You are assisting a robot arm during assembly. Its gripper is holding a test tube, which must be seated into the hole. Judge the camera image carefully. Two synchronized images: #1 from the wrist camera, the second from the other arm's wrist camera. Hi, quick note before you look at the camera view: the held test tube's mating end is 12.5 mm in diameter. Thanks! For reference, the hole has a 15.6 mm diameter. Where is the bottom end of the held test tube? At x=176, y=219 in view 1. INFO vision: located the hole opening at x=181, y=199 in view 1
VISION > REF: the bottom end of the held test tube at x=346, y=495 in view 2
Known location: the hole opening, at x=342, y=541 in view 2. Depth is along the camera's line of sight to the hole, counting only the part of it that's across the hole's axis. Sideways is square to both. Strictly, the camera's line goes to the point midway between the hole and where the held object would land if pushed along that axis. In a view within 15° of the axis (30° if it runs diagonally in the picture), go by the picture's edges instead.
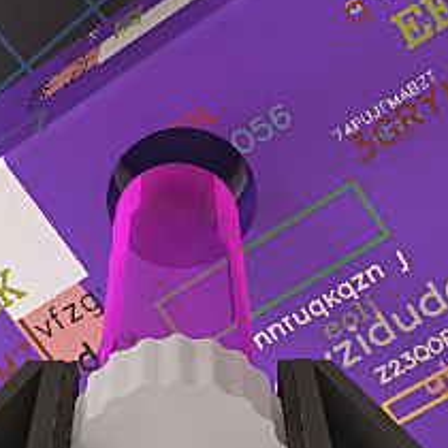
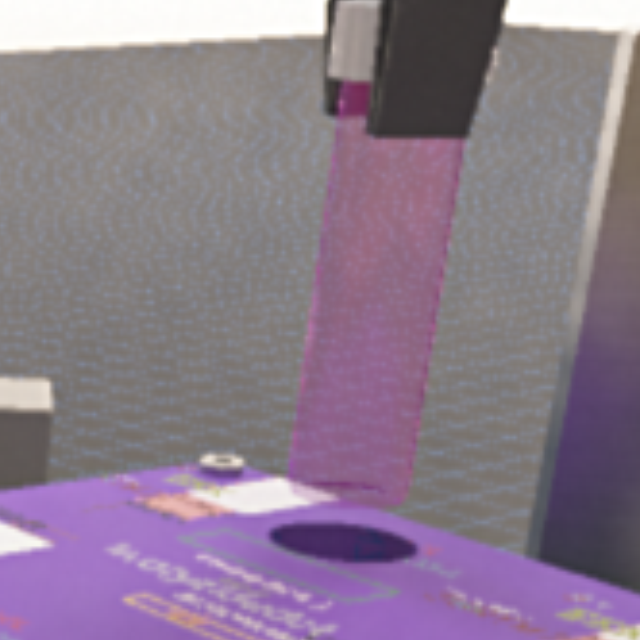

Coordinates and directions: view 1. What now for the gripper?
It's lined up and straight, so slide it straight in.
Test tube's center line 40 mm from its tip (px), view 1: x=177, y=403
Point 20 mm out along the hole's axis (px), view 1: x=182, y=273
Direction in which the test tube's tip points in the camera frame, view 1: [0.06, -0.44, 0.90]
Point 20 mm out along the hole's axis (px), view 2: x=369, y=363
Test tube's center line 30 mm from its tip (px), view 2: x=387, y=219
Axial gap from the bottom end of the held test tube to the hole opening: 5.2 mm
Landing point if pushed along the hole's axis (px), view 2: x=339, y=540
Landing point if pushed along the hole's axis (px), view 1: x=176, y=201
